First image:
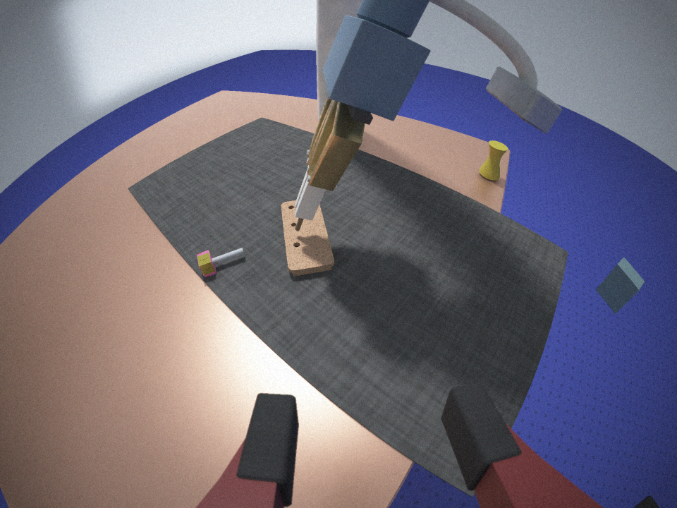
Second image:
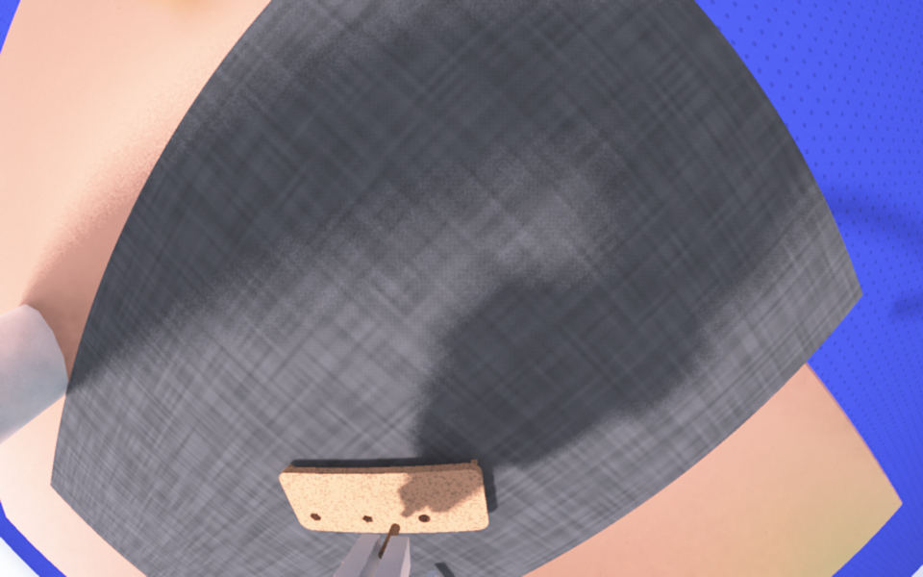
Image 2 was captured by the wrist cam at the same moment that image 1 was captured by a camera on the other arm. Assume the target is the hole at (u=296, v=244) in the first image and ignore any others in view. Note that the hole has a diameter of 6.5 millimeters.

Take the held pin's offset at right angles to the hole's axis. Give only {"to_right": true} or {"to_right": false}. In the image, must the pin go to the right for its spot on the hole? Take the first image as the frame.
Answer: {"to_right": false}
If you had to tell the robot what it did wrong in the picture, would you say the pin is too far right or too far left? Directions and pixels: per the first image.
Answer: I'd say it's too far right.
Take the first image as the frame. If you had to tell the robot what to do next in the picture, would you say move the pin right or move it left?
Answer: I'd say move it left.
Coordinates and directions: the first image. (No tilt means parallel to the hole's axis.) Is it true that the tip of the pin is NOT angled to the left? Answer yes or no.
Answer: no
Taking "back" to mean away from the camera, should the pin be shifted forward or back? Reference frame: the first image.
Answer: forward
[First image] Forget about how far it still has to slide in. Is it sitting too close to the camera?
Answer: No
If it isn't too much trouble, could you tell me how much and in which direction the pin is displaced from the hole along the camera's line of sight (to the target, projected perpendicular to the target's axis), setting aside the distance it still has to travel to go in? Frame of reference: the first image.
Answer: 13.2 mm away from the camera
